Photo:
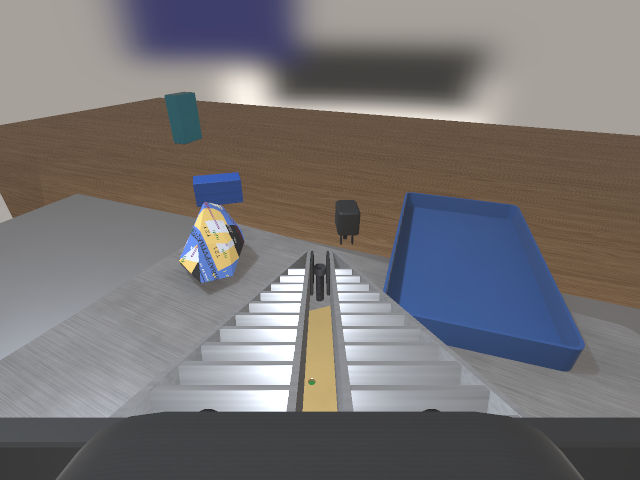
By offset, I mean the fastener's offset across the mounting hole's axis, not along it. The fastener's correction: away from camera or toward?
Away from the camera.
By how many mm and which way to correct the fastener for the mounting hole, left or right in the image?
3.9 mm left
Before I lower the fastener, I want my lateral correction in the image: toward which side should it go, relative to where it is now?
The left.
